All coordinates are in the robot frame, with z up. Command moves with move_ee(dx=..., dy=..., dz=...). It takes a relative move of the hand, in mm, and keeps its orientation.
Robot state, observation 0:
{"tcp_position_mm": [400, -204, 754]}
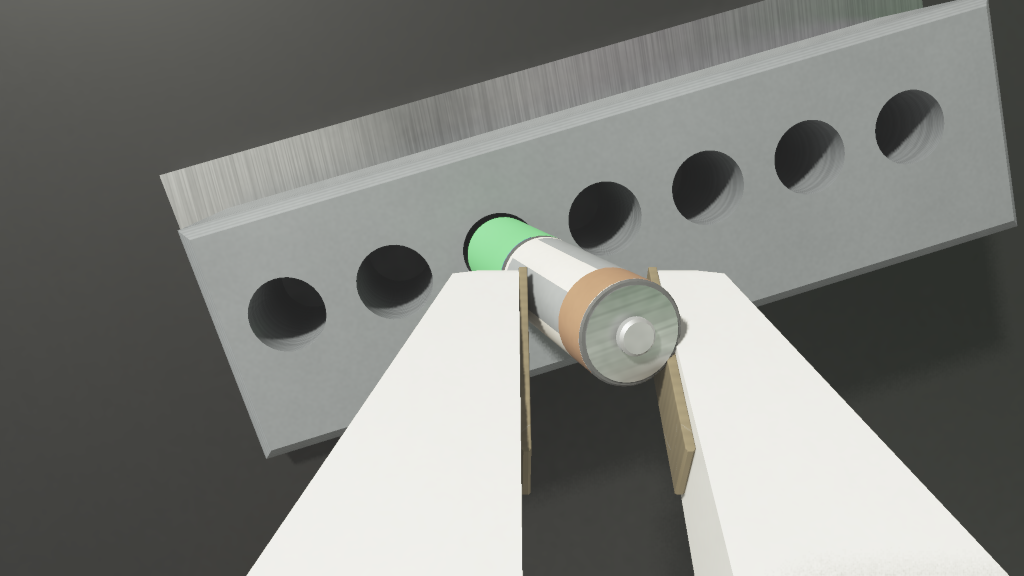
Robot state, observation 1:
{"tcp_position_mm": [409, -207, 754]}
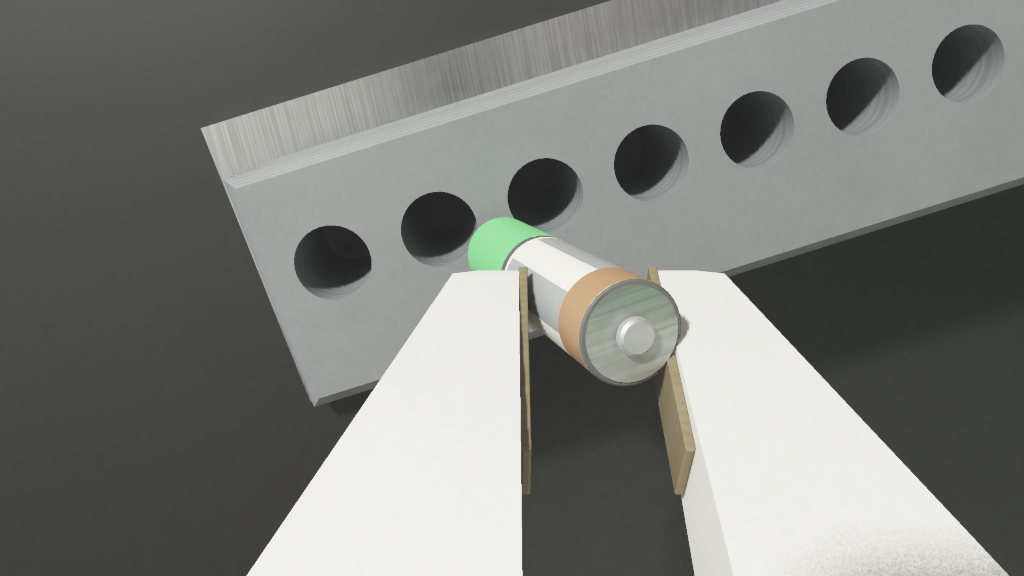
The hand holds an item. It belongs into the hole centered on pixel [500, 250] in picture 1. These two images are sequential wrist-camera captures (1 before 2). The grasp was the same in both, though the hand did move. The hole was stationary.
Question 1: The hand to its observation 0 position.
move_ee(dx=-9, dy=3, dz=0)
